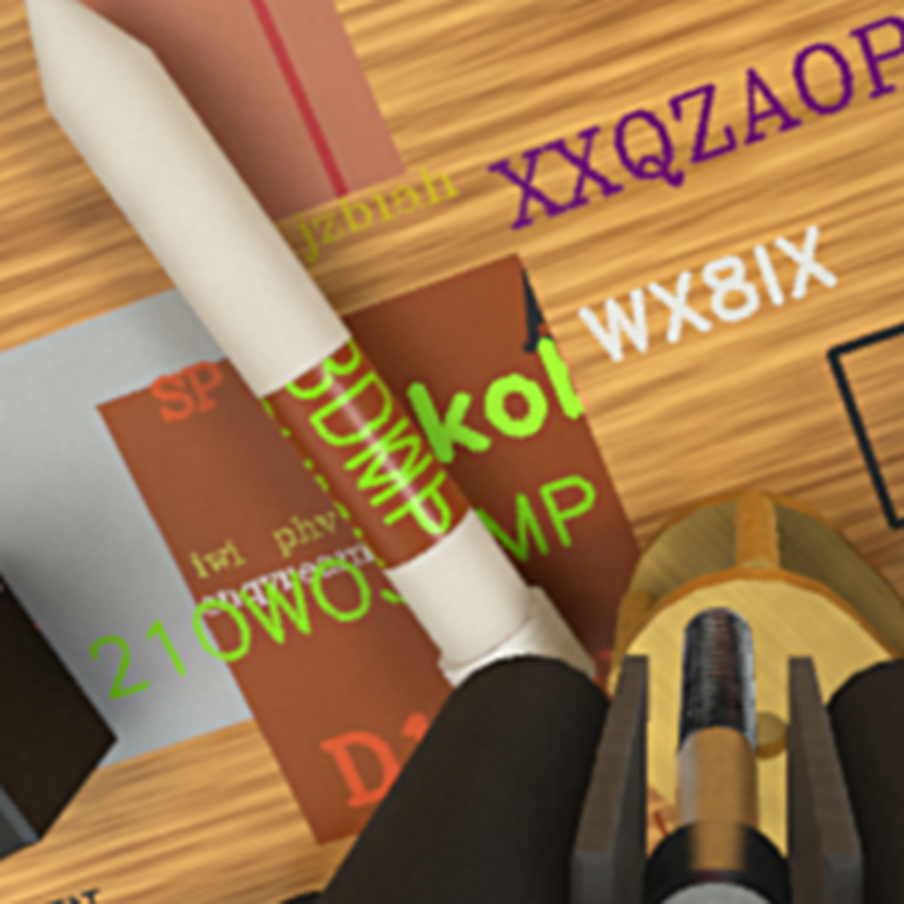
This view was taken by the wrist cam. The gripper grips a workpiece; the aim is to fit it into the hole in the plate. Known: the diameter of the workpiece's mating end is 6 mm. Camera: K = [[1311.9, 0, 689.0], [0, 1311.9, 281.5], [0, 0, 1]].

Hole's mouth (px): (762, 735)
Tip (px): (717, 636)
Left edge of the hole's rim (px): (735, 736)
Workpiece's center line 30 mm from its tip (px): (717, 881)
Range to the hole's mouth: 15.5 cm
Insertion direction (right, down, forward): [0.02, -0.25, 0.97]
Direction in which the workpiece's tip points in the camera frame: [0.02, -0.25, 0.97]
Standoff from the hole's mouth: 29.4 mm
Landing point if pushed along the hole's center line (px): (718, 495)

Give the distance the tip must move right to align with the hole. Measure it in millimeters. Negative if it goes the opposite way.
4.0

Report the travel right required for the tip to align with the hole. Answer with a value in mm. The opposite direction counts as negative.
4.0

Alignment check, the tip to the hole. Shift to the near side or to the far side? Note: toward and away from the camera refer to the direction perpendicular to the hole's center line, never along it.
Far side
